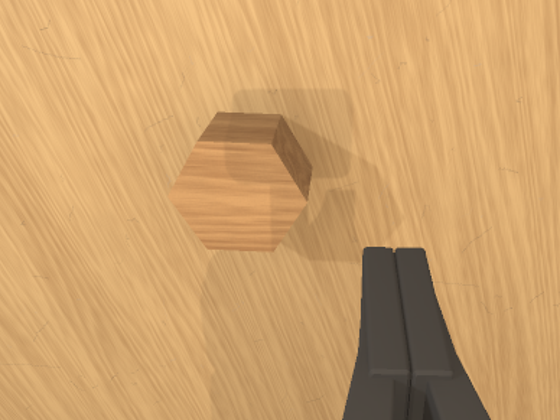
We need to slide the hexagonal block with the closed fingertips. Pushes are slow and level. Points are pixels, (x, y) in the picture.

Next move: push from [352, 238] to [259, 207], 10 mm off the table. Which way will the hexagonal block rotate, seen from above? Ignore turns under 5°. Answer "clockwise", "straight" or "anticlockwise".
clockwise
